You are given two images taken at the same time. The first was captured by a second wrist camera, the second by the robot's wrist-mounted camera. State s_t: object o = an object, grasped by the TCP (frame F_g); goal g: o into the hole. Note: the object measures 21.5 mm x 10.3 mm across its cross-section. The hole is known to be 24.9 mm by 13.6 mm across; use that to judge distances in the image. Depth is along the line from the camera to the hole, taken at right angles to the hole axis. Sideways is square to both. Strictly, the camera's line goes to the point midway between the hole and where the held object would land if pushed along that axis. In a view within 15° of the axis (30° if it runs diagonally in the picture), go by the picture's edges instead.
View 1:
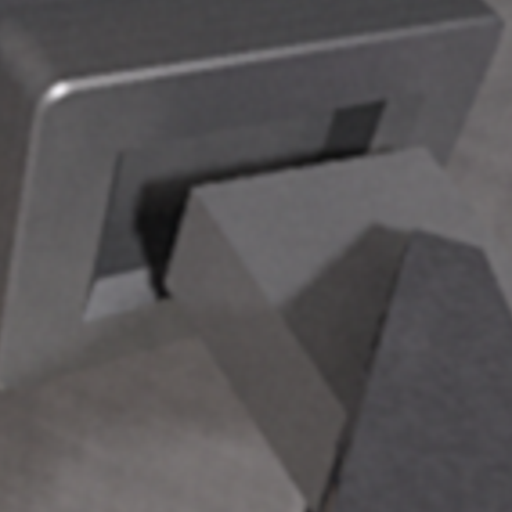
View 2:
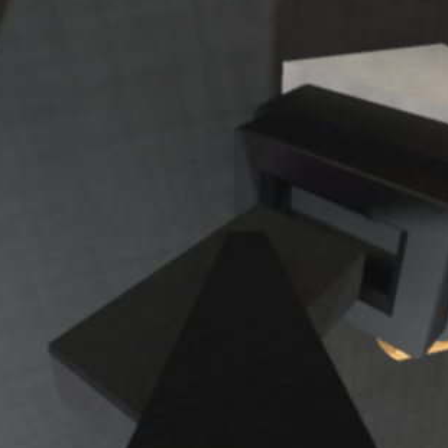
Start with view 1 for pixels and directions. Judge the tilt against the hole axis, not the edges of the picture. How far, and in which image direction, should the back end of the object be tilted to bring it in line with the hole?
3° to the right
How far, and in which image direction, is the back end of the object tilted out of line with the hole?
3° to the left
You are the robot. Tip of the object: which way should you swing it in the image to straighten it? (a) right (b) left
b
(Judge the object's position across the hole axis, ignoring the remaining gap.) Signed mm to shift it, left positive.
1.9 mm
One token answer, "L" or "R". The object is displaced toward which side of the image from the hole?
R
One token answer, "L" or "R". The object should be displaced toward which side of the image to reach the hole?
L
